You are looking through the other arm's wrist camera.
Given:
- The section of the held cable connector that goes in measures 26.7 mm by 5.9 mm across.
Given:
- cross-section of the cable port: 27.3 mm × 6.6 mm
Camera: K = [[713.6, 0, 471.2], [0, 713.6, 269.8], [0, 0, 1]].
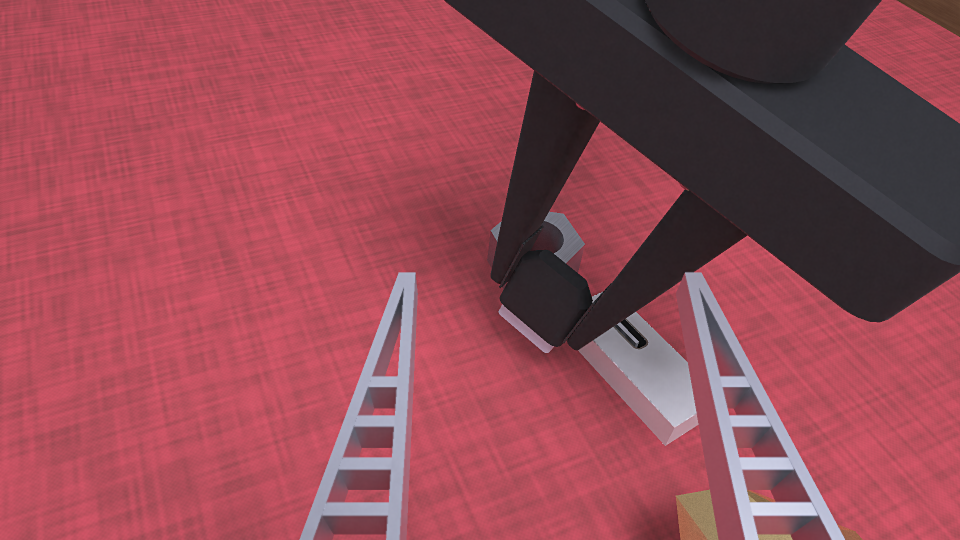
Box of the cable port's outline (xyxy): [597, 302, 646, 347]
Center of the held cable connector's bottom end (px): [525, 329]

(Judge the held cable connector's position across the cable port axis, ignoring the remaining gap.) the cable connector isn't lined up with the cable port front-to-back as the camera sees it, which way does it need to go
back, away from the camera

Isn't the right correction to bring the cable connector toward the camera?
No
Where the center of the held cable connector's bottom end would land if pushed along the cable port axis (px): [522, 341]
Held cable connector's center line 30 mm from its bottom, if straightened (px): [534, 280]
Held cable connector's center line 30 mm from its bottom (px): [553, 284]
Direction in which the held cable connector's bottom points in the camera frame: [-0.31, 0.64, 0.71]

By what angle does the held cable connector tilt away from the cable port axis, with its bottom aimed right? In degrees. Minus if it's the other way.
-14
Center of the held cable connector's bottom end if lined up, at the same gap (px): [625, 312]

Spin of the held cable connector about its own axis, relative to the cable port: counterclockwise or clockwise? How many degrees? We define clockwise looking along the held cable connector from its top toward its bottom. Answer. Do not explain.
Counterclockwise, 18°

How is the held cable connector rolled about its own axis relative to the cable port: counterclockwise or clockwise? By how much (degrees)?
Counterclockwise, 18°
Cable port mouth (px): [621, 324]
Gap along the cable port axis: 8 mm
